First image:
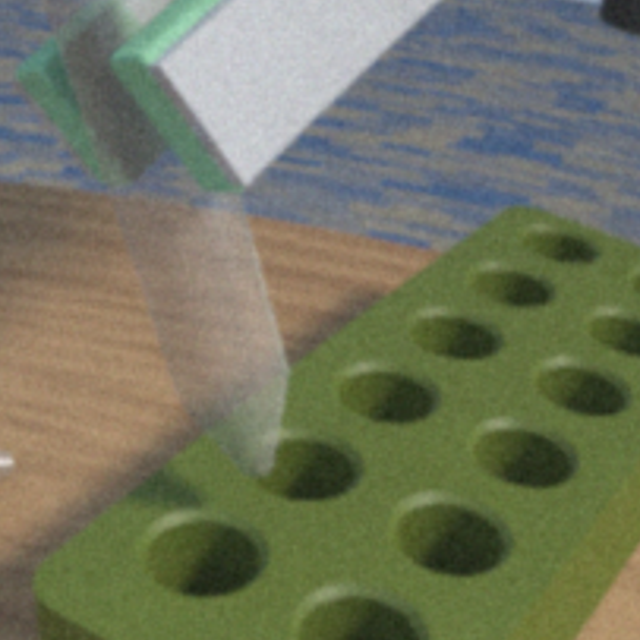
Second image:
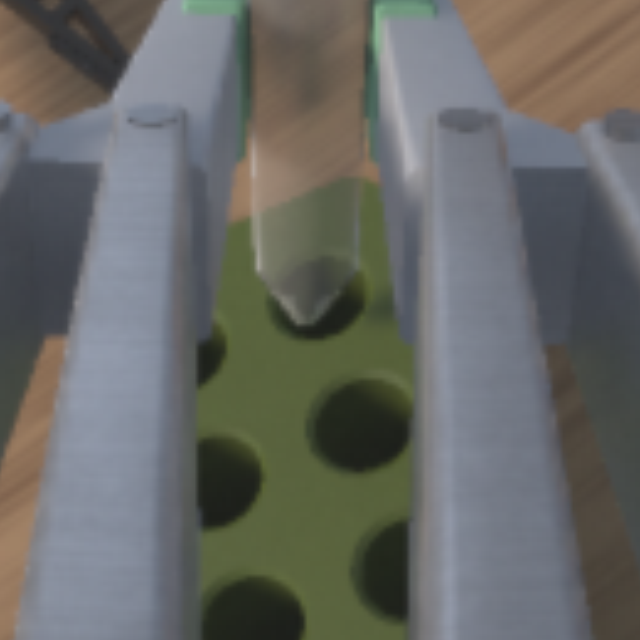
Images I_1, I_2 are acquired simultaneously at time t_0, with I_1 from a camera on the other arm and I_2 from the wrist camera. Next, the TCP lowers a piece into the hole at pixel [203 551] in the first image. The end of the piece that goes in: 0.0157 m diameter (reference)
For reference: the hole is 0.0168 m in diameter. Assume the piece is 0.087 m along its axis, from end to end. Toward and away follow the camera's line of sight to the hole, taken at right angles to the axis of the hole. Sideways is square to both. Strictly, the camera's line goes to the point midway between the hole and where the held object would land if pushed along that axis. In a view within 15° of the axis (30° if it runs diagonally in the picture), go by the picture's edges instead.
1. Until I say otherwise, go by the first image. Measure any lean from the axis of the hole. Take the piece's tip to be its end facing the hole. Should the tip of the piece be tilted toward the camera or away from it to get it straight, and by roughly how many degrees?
Away from the camera, 9°
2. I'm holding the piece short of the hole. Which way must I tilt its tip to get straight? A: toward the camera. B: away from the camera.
B
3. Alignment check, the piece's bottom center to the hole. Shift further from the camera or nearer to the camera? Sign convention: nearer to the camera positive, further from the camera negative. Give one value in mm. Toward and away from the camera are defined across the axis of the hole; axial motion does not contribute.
+7
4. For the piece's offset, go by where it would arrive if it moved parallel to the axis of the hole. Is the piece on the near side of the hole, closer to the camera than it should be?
No
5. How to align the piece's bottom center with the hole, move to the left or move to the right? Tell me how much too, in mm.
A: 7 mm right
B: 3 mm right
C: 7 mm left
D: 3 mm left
C
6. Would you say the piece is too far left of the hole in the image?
No
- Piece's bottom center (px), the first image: (258, 470)
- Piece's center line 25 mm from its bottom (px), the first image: (211, 312)
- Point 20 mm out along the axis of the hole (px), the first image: (205, 439)
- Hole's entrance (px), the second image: (319, 293)
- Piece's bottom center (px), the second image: (305, 316)
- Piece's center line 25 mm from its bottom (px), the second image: (306, 212)
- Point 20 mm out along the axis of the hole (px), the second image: (284, 231)
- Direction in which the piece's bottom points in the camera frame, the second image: [-0.03, 0.76, 0.65]
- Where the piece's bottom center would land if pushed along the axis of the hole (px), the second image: (322, 344)
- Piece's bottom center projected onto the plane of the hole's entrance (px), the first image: (255, 522)
